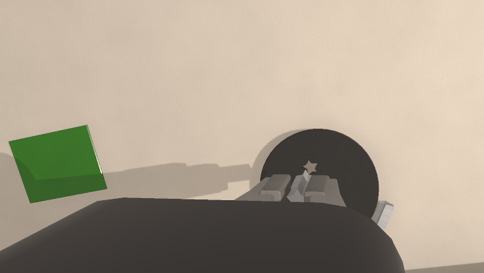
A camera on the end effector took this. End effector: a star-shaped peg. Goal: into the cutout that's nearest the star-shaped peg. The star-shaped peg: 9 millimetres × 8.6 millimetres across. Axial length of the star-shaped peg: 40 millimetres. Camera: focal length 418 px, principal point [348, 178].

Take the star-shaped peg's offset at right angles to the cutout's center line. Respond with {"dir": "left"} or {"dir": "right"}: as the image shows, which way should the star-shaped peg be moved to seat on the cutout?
{"dir": "left"}

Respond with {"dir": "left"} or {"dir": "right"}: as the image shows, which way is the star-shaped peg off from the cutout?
{"dir": "right"}

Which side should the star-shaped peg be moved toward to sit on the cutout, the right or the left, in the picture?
left

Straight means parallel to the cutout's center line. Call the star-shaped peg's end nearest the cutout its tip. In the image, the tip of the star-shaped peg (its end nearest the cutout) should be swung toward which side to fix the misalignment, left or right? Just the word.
right

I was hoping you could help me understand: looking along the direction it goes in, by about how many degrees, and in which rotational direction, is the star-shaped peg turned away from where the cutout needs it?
16° clockwise
